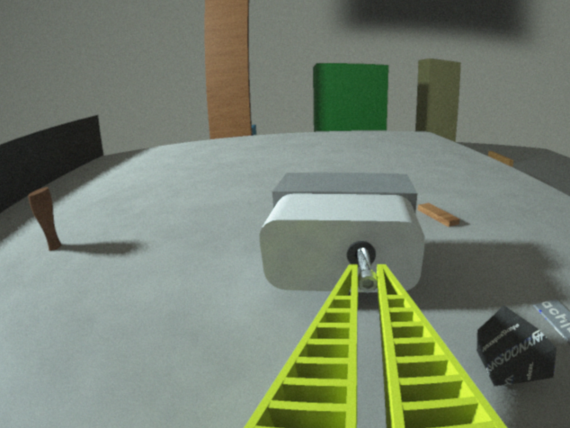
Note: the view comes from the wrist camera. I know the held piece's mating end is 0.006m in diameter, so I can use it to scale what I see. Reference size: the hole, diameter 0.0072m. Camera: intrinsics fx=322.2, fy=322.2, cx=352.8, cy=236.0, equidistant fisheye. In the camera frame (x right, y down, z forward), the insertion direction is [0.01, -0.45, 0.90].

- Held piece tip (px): (362,252)
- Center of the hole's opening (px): (361,255)
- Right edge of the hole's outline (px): (367,255)
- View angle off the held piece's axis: 23°
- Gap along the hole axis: 2.5 mm
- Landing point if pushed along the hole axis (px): (362,250)
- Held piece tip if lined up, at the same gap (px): (361,257)

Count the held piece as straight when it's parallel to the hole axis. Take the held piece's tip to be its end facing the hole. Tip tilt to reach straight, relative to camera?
7° toward the camera.

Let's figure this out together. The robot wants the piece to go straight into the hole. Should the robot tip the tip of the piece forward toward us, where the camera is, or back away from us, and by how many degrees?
Forward toward us, 7 degrees.

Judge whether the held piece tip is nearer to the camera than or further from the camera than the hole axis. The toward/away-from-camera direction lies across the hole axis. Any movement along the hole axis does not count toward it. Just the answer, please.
Nearer

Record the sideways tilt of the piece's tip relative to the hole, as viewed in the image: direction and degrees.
Left, 3°

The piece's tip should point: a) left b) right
b
